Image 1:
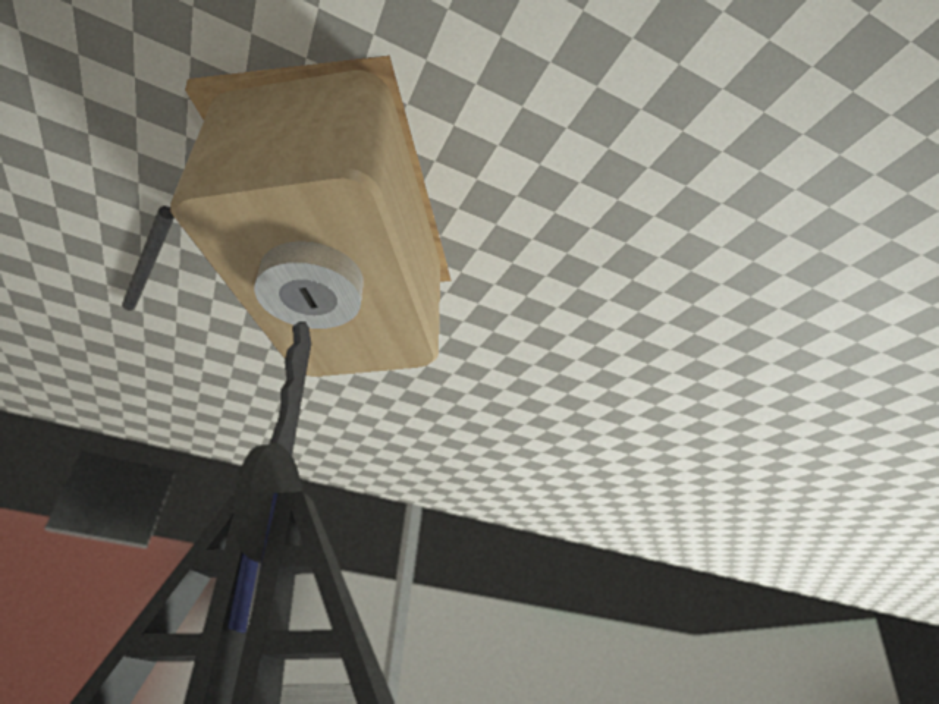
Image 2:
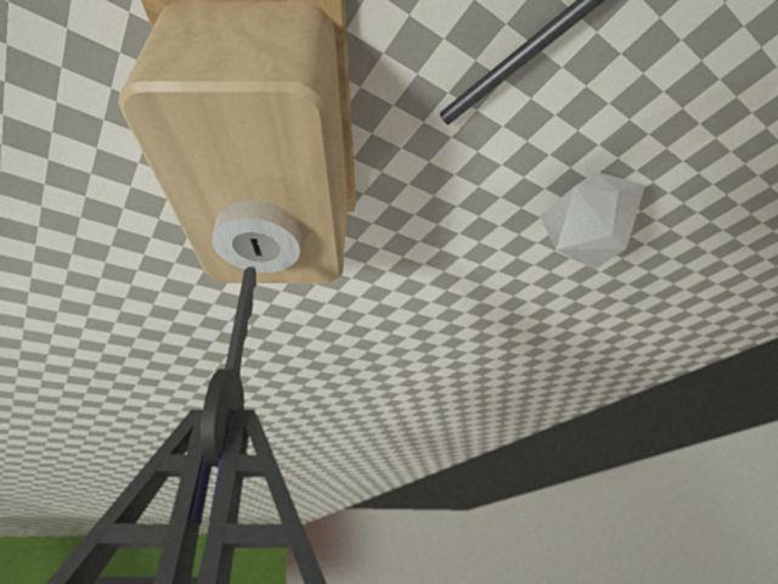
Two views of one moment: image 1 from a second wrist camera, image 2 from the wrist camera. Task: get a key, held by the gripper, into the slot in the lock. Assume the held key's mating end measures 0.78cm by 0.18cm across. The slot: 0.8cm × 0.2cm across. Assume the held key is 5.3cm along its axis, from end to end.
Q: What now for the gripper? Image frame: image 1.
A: It's lined up and straight, so push it straight in.
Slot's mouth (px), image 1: [308, 298]
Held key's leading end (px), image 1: [303, 324]
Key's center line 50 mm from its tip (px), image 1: [263, 543]
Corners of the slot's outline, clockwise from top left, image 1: [297, 288], [306, 287], [318, 307], [310, 308]
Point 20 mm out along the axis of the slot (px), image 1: [295, 368]
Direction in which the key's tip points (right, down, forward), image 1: [0.00, -0.83, 0.56]
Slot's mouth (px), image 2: [256, 247]
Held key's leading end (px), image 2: [252, 269]
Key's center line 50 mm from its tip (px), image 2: [218, 451]
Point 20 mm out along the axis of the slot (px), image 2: [245, 306]
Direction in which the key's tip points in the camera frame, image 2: [0.00, -0.83, 0.56]
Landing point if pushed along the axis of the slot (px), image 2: [256, 247]
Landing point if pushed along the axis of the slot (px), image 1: [308, 298]
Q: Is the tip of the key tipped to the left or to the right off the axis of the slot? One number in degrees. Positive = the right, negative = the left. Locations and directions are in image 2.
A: 0
